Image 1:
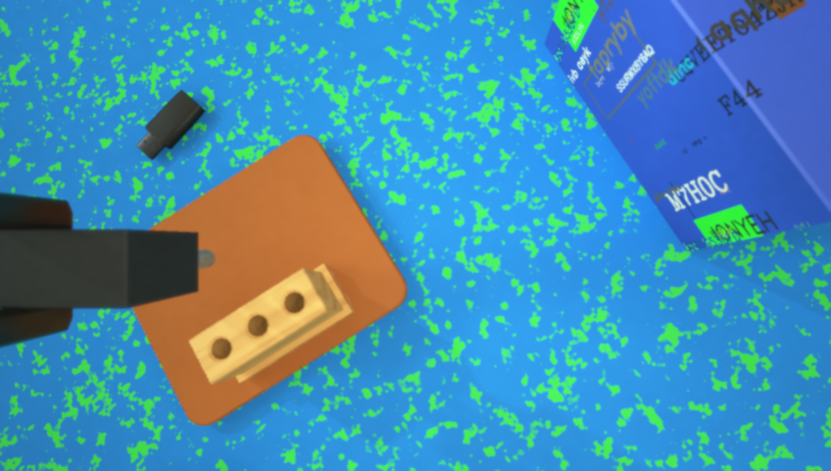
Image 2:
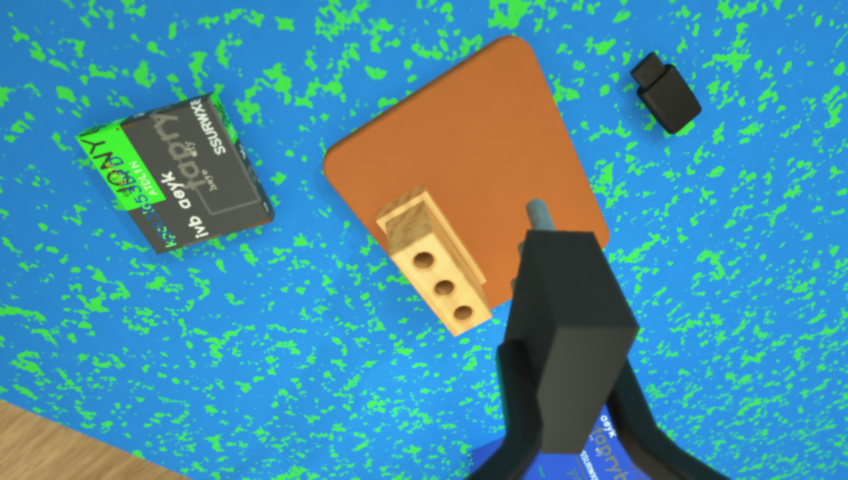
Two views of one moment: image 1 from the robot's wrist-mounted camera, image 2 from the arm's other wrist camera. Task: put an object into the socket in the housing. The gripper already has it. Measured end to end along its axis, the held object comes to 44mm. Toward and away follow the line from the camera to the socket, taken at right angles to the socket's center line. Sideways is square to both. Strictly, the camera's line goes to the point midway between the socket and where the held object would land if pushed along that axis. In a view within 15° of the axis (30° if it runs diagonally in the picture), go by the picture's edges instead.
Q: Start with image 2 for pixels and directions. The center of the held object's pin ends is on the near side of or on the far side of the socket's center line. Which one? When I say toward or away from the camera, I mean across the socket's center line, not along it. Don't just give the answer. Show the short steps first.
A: Image 2: tip at (526, 247), socket at (444, 289)
Image 1: tip at (159, 258), socket at (256, 325)
Let g be the gap along the axis, d the offset away from image 2's camera, and s the offset to the right in image 2
s ≈ 24.7 mm
In image 2 it looks -4.7 mm out along the axis: 0.64 g + 0.76 d - 0.11 s = -4.7
In image 1 it looks 22.4 mm out along the axis: 0.4 g - 0.88 d + 0.25 s = 22.4
Solving: g = 12.2 mm, d = -12.9 mm
Final answer: Near side

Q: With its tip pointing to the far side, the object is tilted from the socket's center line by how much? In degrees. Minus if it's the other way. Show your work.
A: Tip at (526, 247)
30 mm back along its center line: (553, 339)
If it were straight, that would be at (575, 330)
The difference has a component of 2.7 px to the far side
At about 3.43 px/mm, that's 2.7 / 3.43 = 0.8 mm
Its tail end leans asin(0.8 / 30) = 2° that way, so its tip points to the near side
Final answer: -2

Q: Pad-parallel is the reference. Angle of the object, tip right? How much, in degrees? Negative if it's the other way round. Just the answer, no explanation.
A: 0

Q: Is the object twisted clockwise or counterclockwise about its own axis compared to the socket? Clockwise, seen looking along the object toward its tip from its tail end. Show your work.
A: Across its tip, its midline runs from (518, 247) to (535, 247)
Matched to the socket, that would run from (518, 250) to (535, 244)
So it's rolled about 32° clockwise
Final answer: Clockwise

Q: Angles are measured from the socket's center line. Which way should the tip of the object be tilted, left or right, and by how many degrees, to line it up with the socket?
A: Left, 9 degrees

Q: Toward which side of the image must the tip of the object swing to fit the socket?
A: Left

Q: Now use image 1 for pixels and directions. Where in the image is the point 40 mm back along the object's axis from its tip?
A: (31, 267)

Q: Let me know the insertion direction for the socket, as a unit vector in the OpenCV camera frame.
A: [0.09, 0.13, 0.99]

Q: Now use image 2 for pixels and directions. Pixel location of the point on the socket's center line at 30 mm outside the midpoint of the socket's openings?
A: (466, 367)

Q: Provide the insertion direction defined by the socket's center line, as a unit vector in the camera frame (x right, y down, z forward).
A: [-0.13, -0.54, 0.83]

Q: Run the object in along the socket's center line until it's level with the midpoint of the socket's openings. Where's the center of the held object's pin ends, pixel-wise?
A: (512, 223)

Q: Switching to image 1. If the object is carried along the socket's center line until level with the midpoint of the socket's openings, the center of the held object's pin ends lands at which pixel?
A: (186, 262)
